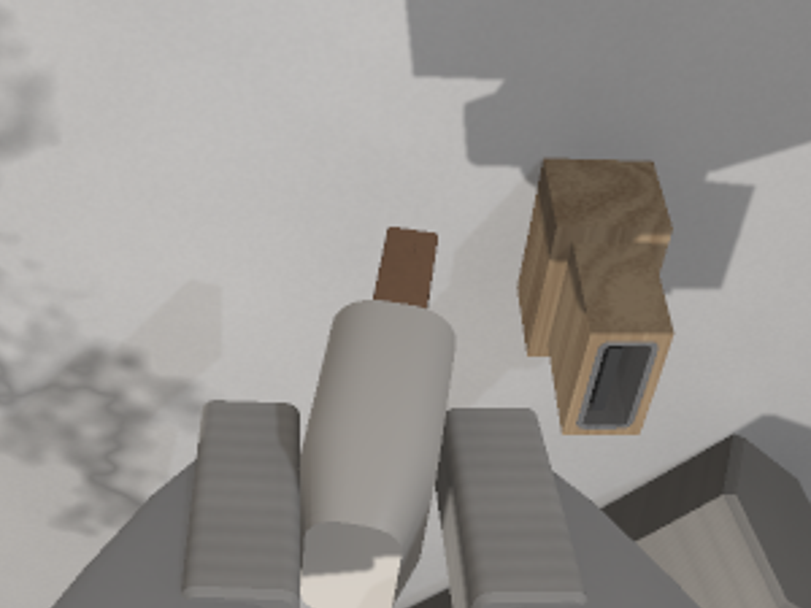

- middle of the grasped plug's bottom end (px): [407, 276]
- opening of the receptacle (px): [616, 386]
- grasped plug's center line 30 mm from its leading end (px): [353, 551]
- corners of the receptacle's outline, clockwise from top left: [605, 345], [652, 345], [626, 424], [581, 424]
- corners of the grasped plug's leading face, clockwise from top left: [388, 223], [439, 231], [425, 325], [377, 318]
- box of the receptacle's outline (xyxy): [581, 345, 652, 424]
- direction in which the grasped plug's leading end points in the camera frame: [0.19, -0.56, 0.80]
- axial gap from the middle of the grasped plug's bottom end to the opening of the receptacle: 1.5 mm
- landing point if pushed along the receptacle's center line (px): [406, 265]
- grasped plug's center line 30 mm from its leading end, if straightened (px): [424, 557]
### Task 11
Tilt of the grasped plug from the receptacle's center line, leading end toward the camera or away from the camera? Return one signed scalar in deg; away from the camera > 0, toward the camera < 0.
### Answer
2.4
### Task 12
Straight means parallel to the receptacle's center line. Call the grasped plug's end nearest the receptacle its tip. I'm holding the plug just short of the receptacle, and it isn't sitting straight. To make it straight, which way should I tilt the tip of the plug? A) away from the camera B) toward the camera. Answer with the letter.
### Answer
B
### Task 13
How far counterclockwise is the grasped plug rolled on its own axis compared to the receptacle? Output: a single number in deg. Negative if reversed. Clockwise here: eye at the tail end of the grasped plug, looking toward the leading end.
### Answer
0.0
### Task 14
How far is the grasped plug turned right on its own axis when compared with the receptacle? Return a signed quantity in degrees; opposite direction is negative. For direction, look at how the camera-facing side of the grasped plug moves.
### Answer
0.0
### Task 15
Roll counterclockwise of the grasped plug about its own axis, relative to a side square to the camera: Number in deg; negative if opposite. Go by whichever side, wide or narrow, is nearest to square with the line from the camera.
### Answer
2.1
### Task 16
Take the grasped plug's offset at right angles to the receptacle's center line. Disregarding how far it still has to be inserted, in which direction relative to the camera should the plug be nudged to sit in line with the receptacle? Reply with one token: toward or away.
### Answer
away
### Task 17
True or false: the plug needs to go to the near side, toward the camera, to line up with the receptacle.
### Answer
False
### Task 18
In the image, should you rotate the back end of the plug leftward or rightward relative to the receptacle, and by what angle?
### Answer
Rightward, 9.8°
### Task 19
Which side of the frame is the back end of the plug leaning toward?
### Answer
Left
